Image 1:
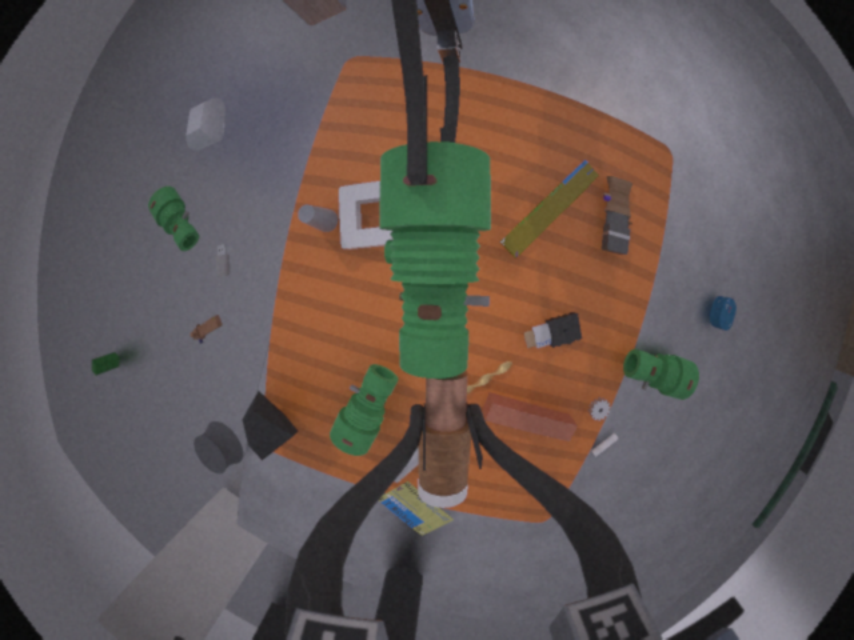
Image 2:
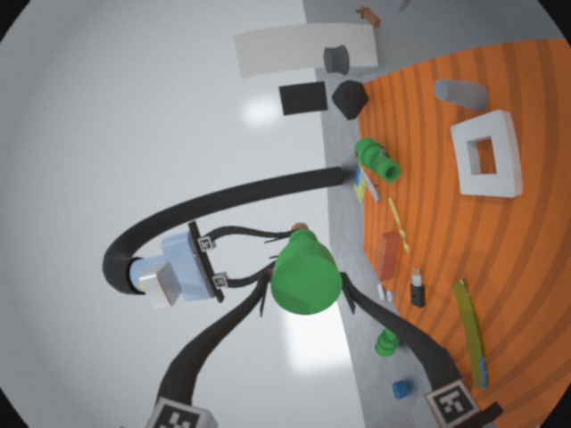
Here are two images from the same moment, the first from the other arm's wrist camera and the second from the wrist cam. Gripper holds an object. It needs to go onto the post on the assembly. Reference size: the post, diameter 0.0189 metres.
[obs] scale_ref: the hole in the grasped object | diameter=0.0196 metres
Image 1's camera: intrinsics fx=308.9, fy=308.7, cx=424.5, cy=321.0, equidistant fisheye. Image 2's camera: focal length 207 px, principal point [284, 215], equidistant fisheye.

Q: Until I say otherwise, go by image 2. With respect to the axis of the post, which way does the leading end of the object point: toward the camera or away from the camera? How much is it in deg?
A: Toward, 0.3 deg
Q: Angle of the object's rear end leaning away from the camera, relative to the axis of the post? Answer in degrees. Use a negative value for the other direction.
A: 0.3
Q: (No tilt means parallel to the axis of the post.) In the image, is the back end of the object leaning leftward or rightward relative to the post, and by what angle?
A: Leftward, 2.3°
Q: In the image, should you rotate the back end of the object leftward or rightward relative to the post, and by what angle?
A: Rightward, 2.3°
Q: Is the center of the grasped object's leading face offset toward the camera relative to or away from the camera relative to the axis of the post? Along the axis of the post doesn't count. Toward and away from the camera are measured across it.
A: Toward
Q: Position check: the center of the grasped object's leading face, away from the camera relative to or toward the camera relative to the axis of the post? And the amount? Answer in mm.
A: Toward, 6 mm
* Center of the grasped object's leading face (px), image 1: [433, 365]
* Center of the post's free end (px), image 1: [446, 372]
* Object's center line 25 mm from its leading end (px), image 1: [434, 309]
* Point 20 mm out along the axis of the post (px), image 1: [447, 328]
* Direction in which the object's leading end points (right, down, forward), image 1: [-0.01, 0.97, 0.23]
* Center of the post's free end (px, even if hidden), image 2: [302, 247]
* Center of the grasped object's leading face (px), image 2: [303, 242]
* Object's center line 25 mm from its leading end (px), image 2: [303, 251]
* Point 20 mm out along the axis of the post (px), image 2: [304, 254]
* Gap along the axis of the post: 3 mm
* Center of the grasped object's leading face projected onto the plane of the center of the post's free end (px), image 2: [303, 241]
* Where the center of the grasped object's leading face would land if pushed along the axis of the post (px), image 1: [433, 371]
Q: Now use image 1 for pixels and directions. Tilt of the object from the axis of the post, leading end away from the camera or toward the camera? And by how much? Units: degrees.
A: Away, 2.3 deg
